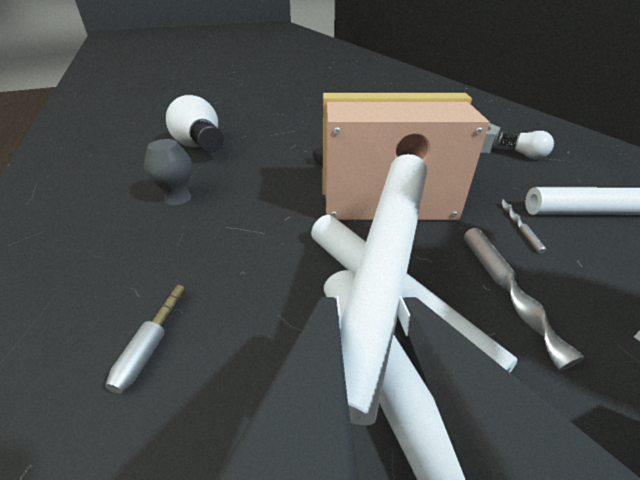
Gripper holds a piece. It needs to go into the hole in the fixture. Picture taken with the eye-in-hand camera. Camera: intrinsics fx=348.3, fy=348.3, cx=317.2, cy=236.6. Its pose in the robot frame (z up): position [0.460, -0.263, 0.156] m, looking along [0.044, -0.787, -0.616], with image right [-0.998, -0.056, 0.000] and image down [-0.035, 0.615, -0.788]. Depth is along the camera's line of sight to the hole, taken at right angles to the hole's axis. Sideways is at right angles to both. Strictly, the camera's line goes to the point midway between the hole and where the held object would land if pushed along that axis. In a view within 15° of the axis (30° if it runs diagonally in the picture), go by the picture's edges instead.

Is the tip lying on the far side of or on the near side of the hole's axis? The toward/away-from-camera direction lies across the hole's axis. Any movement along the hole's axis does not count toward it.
Near side
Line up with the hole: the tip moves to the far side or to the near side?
Far side
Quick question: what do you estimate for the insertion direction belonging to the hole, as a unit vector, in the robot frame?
[0.06, -1.00, 0.00]
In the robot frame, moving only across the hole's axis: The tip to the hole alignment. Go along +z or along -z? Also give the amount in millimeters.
-z, 4 mm
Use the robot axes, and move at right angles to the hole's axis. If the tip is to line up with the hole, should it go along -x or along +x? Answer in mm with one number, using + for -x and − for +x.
10
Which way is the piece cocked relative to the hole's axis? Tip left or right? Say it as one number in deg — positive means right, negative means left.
21.5
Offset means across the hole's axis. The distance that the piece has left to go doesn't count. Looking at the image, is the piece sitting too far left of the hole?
Yes
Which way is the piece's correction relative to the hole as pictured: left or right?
Right
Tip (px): [408, 170]
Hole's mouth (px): [412, 150]
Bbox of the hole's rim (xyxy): [395, 135, 428, 165]
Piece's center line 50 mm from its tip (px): [392, 230]
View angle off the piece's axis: 36.7°
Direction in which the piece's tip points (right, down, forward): [0.32, -0.71, 0.62]
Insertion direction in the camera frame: [0.00, -0.62, 0.79]
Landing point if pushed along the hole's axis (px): [397, 145]
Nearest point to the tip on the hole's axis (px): [425, 176]
